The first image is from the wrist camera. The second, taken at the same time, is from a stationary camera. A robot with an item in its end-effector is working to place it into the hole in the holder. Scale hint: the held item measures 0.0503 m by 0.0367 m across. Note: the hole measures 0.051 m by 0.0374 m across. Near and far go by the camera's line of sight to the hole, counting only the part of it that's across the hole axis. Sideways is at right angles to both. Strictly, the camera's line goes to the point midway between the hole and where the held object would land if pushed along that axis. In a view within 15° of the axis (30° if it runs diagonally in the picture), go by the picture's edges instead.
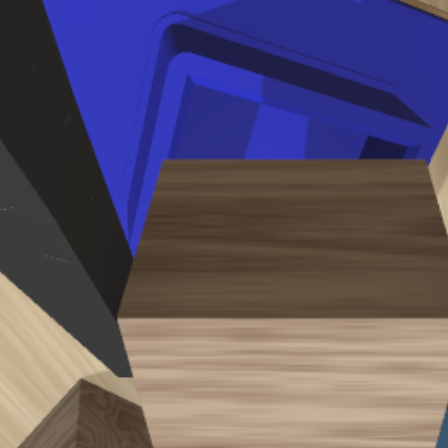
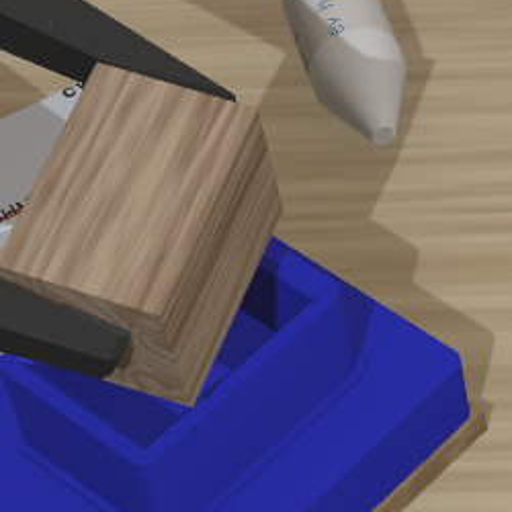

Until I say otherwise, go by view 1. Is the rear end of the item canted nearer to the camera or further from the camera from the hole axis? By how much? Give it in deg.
2 deg further
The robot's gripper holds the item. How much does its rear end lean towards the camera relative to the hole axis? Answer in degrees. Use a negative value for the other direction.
-2
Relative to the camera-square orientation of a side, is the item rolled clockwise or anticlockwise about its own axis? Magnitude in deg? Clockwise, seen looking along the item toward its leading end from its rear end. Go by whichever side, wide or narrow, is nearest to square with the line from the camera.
0 deg
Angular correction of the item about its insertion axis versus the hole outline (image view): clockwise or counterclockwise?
clockwise
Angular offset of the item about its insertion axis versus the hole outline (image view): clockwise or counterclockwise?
counterclockwise
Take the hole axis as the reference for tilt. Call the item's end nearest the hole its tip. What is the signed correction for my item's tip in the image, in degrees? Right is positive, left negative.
-14°
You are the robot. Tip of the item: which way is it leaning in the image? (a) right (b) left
a
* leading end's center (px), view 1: [294, 237]
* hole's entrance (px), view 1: [283, 198]
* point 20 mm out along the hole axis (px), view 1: [302, 240]
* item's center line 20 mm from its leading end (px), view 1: [294, 300]
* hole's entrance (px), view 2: [170, 325]
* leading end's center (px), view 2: [161, 282]
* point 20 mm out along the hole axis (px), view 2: [154, 266]
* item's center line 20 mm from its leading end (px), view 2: [146, 240]
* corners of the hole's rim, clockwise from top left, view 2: [28, 358], [194, 219], [310, 293], [144, 439]
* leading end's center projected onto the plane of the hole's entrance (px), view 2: [174, 329]
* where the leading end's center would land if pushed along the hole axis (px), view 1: [279, 204]
